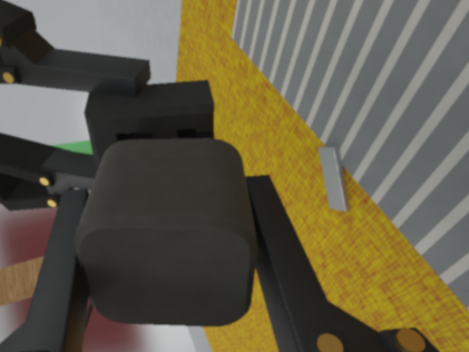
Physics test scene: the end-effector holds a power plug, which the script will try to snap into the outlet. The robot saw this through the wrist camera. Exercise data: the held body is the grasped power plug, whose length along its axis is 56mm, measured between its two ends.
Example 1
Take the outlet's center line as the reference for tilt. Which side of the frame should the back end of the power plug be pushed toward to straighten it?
Right
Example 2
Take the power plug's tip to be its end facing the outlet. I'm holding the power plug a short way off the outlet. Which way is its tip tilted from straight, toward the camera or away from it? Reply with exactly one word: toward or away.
away
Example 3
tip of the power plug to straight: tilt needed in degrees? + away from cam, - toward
-4°
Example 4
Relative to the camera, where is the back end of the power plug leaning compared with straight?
Toward the camera
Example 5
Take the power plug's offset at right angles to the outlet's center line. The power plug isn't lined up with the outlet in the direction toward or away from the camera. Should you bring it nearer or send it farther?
Farther
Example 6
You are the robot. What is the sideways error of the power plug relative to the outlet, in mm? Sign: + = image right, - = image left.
+6.0 mm
